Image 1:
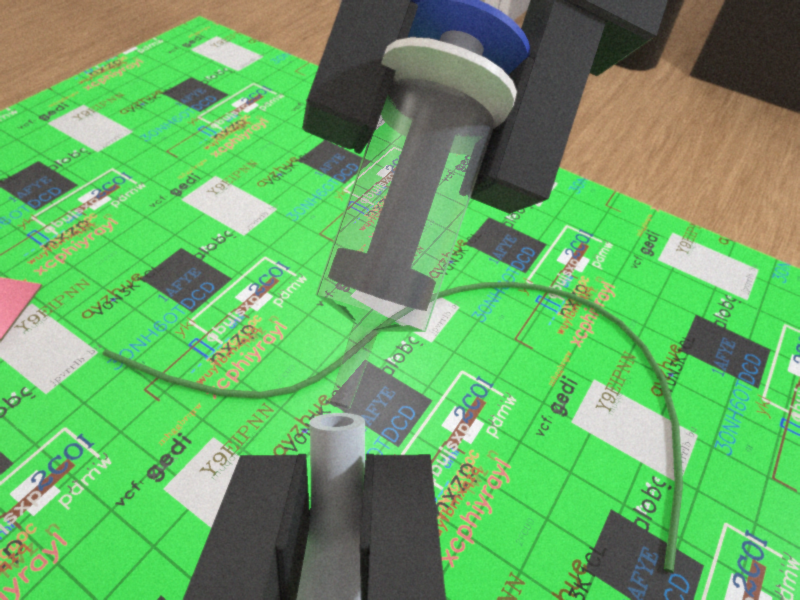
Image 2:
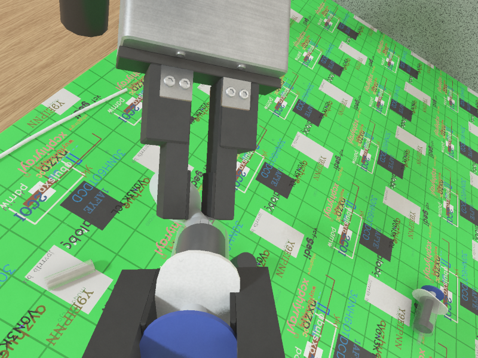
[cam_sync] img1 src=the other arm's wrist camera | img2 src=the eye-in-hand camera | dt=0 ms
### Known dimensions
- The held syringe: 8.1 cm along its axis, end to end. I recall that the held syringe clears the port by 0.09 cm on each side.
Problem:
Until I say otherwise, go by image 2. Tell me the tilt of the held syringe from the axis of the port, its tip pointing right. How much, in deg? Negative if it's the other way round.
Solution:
+19.9

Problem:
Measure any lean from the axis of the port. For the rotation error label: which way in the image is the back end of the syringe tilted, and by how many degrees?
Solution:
Left, 19.9°

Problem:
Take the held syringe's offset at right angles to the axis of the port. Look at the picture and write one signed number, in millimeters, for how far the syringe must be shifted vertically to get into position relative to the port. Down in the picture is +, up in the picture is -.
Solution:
+8 mm

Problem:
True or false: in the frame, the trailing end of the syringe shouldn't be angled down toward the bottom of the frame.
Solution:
True

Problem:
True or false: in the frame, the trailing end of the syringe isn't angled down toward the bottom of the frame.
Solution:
False
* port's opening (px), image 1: (337, 421)
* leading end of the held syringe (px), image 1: (339, 404)
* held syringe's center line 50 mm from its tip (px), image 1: (417, 174)
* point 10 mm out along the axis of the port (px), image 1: (336, 376)
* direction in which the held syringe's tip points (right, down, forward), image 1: [-0.32, 0.95, -0.07]
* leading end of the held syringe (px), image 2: (204, 219)
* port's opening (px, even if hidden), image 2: (201, 229)
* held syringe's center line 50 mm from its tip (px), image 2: (197, 283)
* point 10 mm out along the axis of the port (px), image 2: (207, 236)
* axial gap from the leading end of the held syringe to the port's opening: 6 mm
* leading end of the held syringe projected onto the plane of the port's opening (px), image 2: (201, 215)
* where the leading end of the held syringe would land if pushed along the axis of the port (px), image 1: (340, 433)

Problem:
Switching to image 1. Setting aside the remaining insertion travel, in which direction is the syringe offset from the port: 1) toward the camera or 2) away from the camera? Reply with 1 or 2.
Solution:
1

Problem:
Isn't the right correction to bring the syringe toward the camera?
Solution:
No
